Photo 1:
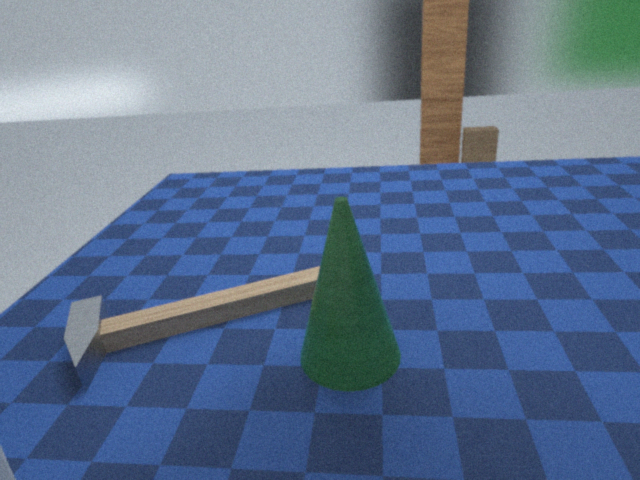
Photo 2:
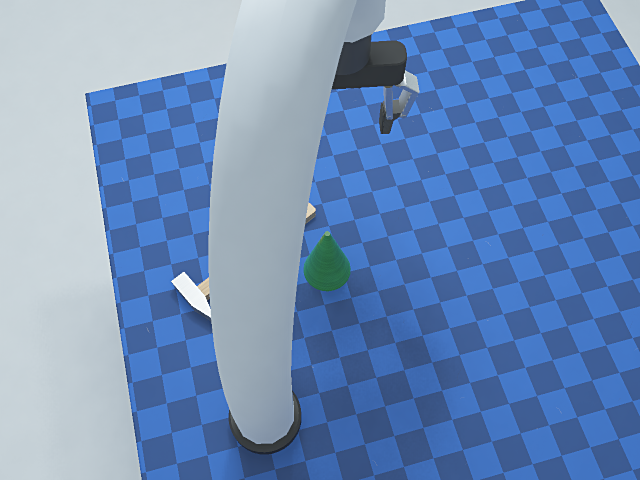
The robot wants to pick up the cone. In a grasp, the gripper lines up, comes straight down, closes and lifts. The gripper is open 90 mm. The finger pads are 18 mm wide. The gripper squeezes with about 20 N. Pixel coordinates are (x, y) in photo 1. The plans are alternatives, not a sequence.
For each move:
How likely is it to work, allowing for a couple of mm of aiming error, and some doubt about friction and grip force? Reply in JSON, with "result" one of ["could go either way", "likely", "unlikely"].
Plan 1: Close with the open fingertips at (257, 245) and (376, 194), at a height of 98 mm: {"result": "could go either way"}
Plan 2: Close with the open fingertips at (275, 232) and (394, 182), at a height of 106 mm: {"result": "likely"}
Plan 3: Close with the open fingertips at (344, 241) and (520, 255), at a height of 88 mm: {"result": "unlikely"}
